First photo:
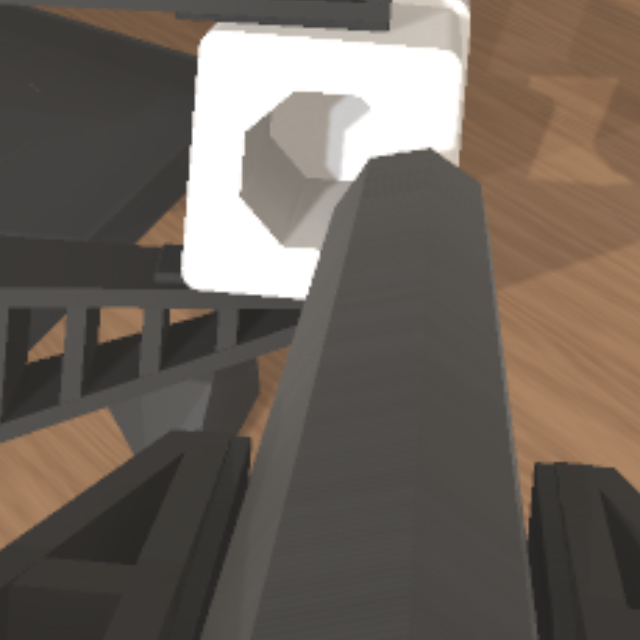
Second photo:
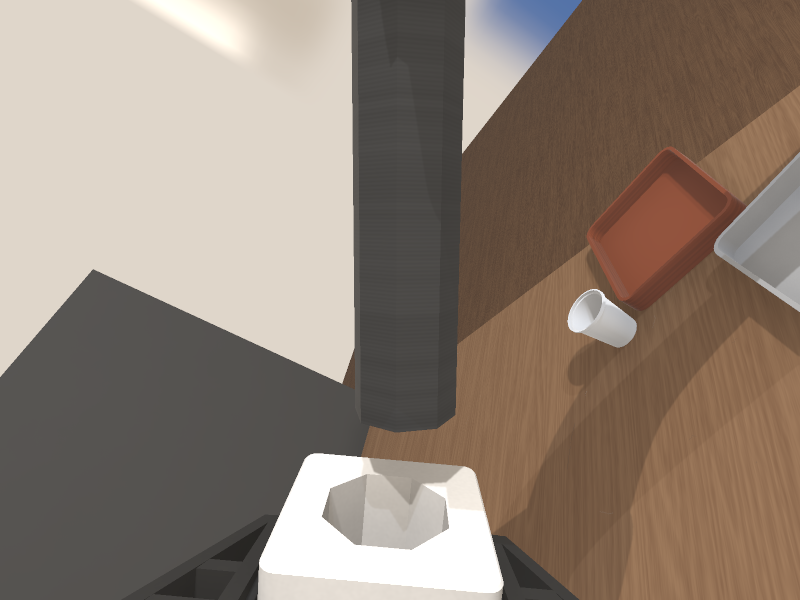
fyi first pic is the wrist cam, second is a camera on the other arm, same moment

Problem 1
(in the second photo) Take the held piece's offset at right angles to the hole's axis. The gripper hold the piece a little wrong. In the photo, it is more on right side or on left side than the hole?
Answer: Right side

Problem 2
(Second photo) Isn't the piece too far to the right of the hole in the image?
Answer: Yes

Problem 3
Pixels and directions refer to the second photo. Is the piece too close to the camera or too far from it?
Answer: Too far

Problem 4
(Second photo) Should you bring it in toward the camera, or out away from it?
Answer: In toward the camera

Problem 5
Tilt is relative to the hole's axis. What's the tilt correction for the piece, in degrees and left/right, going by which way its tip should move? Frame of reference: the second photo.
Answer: 4.5° left

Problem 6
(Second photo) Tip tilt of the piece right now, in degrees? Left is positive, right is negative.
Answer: -4.5°
